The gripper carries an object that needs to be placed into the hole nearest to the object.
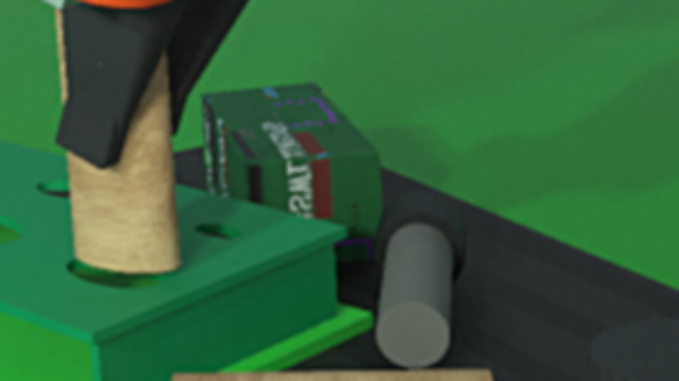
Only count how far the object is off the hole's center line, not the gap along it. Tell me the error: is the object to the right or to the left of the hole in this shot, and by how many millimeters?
To the right, 3.9 millimeters

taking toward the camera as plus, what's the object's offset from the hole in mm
-3.8 mm

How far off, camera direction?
3.8 mm too far from the camera.

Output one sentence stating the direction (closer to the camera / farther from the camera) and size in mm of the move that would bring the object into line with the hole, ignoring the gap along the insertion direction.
Move it 3.8 mm closer to the camera.

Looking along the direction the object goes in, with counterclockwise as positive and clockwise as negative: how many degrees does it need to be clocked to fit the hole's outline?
-11.1°
